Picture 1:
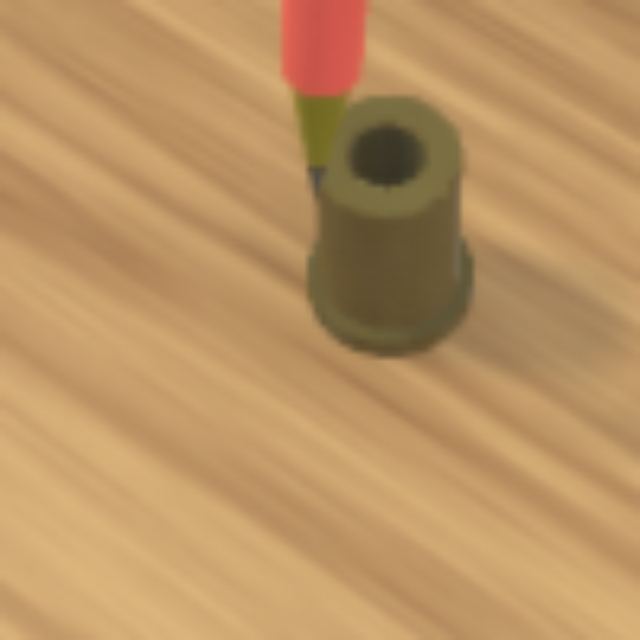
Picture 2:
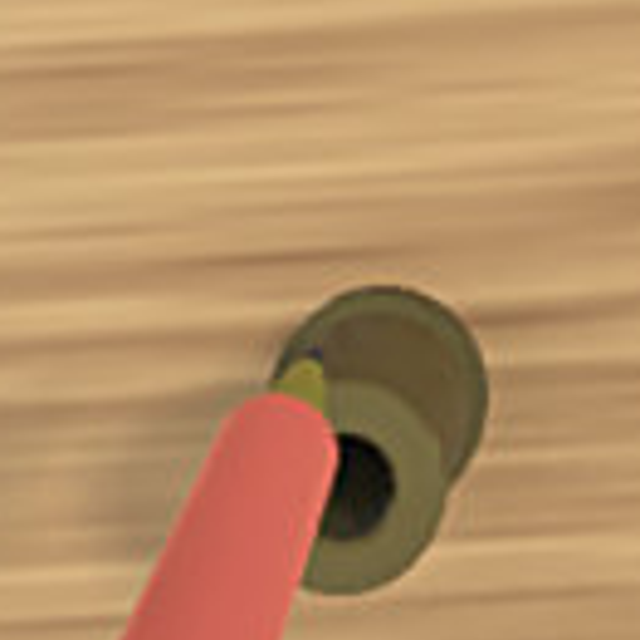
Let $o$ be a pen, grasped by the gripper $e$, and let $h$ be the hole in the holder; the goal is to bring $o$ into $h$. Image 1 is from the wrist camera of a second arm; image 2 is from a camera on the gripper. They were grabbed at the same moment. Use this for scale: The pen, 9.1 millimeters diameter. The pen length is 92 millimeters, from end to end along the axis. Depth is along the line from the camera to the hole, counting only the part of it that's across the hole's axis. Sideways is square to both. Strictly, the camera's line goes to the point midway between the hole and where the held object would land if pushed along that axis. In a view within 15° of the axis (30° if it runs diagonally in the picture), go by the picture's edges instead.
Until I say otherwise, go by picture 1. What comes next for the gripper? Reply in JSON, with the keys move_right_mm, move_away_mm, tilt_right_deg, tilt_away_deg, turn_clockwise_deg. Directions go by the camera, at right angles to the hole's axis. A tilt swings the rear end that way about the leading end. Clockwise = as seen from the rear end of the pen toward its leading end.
{"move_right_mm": 9.0, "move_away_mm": 11.1, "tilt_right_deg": -4, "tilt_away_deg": -5, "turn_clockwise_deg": 0}
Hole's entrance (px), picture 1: (387, 153)
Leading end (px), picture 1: (315, 187)
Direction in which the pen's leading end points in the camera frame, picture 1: [-0.06, 0.59, 0.80]
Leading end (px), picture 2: (316, 352)
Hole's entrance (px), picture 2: (341, 489)
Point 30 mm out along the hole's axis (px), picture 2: (286, 618)
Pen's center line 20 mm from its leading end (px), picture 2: (277, 449)
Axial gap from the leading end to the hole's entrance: 9.1 mm
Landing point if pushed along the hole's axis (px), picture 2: (331, 327)
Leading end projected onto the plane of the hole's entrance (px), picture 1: (318, 230)
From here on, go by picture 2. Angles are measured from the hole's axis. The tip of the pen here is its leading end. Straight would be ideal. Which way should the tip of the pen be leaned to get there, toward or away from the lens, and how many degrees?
Away from the lens, 5.9°
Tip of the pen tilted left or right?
Left
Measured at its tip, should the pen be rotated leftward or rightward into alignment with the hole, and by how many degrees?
Rightward, 3.3°
